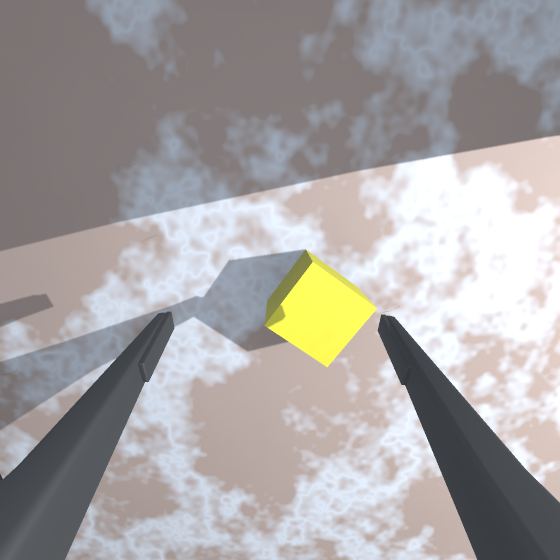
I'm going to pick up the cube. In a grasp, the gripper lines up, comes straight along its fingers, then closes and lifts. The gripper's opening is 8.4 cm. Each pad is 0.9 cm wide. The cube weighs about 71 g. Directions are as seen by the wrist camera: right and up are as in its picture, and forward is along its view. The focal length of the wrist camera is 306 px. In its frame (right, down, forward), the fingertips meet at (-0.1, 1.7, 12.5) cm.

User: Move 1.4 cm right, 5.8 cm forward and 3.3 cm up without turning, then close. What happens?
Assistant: It slips out as the fingers close.

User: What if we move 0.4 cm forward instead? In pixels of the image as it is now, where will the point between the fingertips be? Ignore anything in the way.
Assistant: (275, 319)

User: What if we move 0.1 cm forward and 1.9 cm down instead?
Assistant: (276, 367)

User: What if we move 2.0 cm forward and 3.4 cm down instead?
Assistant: (277, 386)

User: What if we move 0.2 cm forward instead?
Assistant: (276, 320)
